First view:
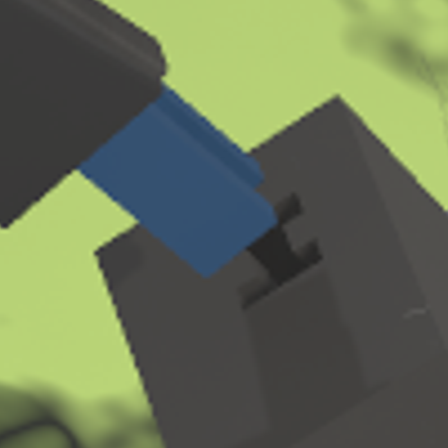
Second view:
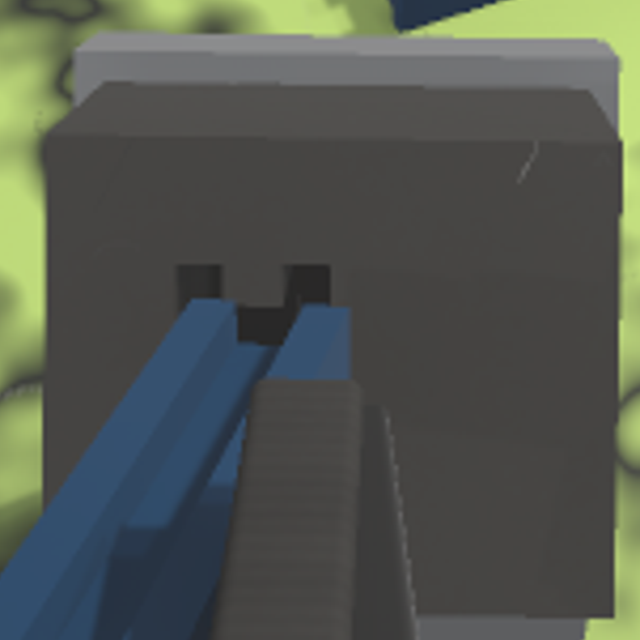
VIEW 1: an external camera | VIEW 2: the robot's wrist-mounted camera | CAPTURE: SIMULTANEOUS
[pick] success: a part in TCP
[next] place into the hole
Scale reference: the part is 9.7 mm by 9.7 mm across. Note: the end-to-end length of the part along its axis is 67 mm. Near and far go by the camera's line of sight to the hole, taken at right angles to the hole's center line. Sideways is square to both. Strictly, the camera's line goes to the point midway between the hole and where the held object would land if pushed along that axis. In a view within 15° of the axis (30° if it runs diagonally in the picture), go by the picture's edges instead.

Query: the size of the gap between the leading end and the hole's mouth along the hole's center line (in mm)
8
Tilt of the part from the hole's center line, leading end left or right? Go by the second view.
right
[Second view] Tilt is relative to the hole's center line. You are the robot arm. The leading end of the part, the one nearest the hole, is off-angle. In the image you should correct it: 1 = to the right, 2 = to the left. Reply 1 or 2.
2
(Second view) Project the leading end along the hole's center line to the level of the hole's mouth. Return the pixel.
x=280, y=342
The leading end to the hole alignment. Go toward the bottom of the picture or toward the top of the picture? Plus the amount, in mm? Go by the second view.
0 mm
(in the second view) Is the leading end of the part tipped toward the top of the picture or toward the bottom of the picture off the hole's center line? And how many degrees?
7 degrees up
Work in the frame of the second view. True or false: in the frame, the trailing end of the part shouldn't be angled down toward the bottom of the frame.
True
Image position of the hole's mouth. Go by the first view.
x=269, y=250
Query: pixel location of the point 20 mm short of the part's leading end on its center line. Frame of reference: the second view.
x=191, y=526
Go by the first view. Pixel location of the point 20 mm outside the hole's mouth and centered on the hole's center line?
x=171, y=149
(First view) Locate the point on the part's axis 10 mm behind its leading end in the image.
x=173, y=170
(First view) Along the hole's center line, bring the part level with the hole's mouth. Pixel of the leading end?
x=274, y=263
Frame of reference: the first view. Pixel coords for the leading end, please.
x=235, y=223
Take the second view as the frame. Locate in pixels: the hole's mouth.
x=252, y=341
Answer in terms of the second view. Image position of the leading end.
x=272, y=375
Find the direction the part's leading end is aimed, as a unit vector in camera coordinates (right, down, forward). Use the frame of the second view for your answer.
[0.14, -0.17, 0.97]
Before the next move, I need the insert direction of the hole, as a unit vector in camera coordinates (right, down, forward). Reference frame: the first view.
[0.55, 0.62, 0.56]
